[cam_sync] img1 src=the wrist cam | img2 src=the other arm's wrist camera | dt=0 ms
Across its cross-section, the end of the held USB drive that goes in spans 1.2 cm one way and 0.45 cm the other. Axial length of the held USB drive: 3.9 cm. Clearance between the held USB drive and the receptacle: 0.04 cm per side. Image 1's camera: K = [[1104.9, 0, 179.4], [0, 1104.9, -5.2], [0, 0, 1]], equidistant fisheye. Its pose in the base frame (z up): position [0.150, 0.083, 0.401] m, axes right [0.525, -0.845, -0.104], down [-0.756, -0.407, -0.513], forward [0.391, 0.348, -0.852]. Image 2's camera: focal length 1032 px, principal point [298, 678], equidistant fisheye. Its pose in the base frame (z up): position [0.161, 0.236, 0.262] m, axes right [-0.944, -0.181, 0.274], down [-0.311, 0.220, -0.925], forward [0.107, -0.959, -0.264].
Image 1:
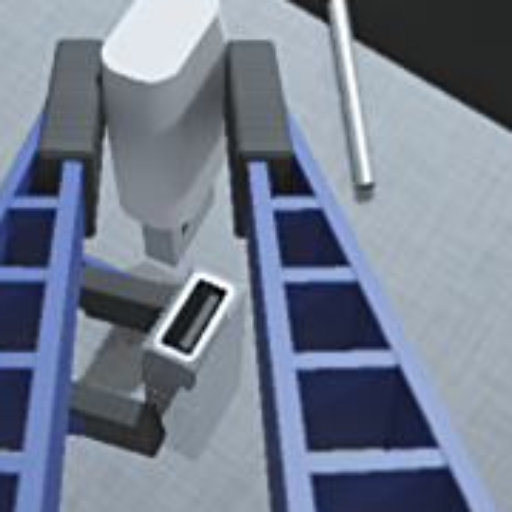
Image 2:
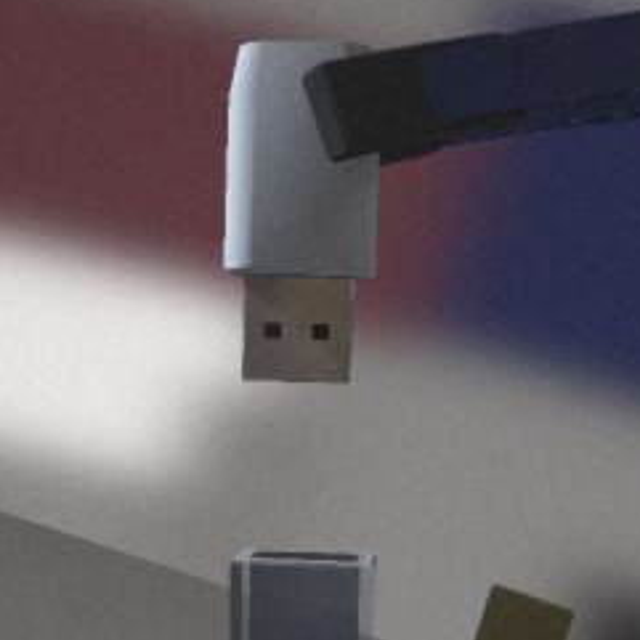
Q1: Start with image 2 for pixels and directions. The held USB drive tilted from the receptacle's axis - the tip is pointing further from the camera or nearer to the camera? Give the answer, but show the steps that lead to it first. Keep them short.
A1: Tip at [296, 381]
30 mm back along its center line: [304, 122]
If it were straight, that would be at [301, 124]
The difference has a component of 2.6 px nearer to the camera
At about 2.14 px/mm, that's 2.6 / 2.14 = 1.2 mm
Its back end leans asin(1.2 / 30) = 2° that way, so its tip points further from the camera
Final answer: Further

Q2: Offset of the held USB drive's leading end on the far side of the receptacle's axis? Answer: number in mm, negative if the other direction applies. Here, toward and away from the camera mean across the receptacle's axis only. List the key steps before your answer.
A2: Image 2: tip at [296, 381], receptacle at [305, 556]
Image 1: tip at [181, 228], receptacle at [194, 316]
Let g be the gap along the axis, d the offset away from image 2's camera, and s the offset to the right in image 2
s ≈ -1.4 mm
In image 2 it looks 19.9 mm out along the axis: 0.99 g + 0.17 d = 19.9
In image 1 it looks -1.7 mm across the axis (right is positive): 0.93 d - 0.37 s = -1.7
Solving: g = 20.5 mm, d = -2.4 mm
Final answer: -2.4

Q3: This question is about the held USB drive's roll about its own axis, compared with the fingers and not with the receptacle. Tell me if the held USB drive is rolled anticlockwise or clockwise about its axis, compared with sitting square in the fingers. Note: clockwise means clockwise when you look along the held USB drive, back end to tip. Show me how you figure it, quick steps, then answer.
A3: Across its tip, its midline runs from [244, 380] to [350, 383]
Square in the fingers, that would run from [246, 381] to [345, 382]
So it's rolled about 27° clockwise
Final answer: Clockwise

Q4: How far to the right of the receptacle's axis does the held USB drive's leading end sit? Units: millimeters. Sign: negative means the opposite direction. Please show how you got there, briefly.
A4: Tip at [296, 381], receptacle at [305, 556]
Gap along the axis ≈ 20.5 mm
Pushed straight in, it lands at [293, 559]
Its miss has a component of 11.6 px to the left
Scale that way ≈ 8.56 px/mm
Offset = 11.6 / 8.56 = 1.4 mm
Final answer: -1.4
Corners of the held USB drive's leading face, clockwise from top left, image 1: [186, 189], [216, 200], [175, 269], [145, 257]
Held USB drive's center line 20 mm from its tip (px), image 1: [172, 135]
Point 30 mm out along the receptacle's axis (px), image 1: [194, 201]
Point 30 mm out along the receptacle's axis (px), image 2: [310, 300]
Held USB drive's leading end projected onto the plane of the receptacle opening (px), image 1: [183, 303]

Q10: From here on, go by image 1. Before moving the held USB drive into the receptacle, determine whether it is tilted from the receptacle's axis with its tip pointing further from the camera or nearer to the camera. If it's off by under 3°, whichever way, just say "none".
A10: none

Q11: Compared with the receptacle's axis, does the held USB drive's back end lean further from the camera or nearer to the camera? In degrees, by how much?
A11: 0°
